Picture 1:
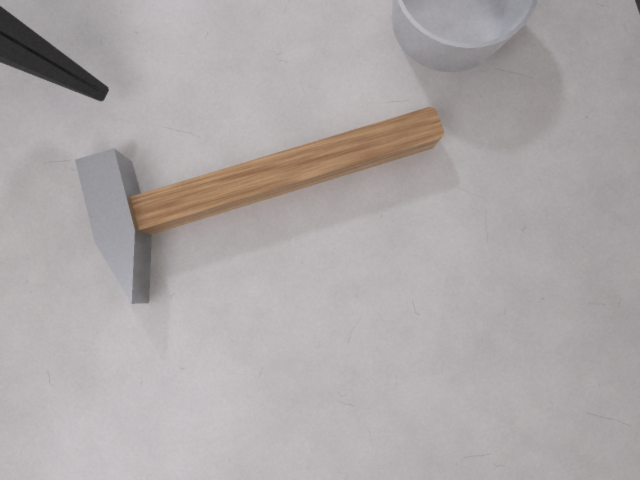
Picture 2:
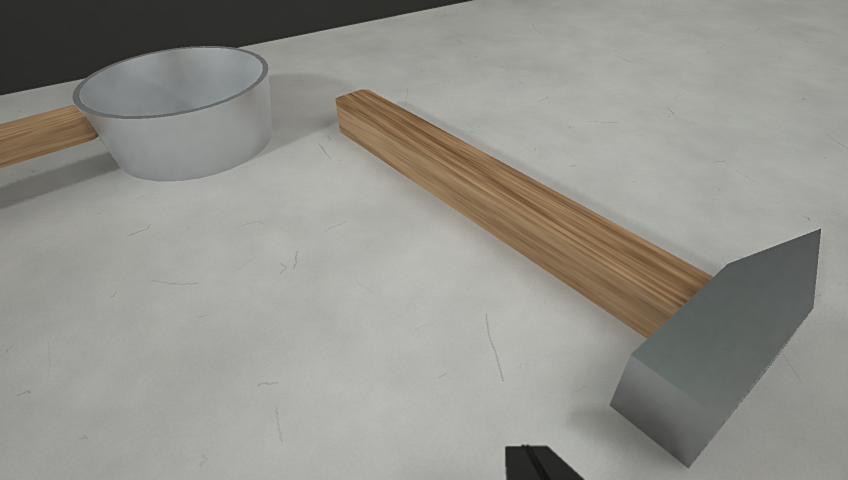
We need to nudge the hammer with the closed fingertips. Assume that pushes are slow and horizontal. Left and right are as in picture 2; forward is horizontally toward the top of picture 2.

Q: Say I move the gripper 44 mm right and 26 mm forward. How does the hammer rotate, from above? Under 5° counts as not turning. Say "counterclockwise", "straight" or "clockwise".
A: straight

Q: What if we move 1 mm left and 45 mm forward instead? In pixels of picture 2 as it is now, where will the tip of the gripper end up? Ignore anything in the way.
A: (502, 328)

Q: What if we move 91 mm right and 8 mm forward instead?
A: (826, 422)

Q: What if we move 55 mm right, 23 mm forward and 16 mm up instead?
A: (702, 348)

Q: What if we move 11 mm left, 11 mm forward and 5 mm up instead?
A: (484, 406)
